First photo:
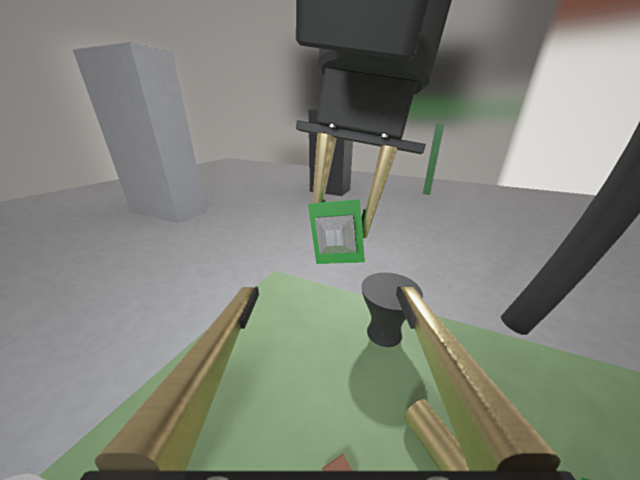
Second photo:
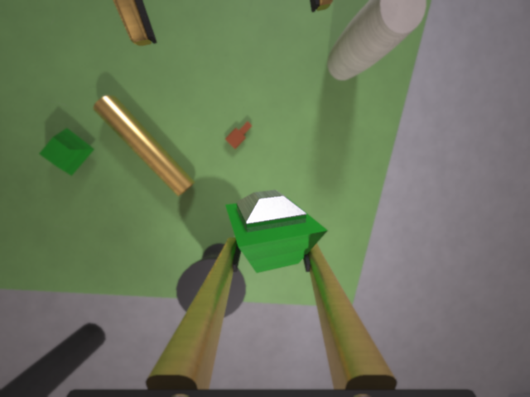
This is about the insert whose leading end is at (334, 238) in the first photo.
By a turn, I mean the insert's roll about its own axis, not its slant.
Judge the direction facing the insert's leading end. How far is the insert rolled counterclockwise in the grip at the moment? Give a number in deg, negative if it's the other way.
18
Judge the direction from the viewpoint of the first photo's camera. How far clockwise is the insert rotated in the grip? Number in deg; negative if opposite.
-18
